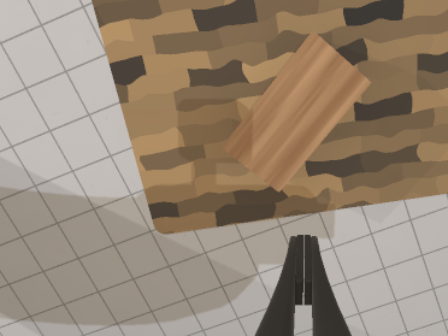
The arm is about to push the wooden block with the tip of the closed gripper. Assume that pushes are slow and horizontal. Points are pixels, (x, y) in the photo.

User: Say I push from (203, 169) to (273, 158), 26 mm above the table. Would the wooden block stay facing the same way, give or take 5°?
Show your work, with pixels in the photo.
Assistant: In the photo, it goes mostly right.
The center of mass is at (295, 112).
The push's line passes below the center of mass.
Pushing right, below the center of mass, turns it counterclockwise.
Answer: No.
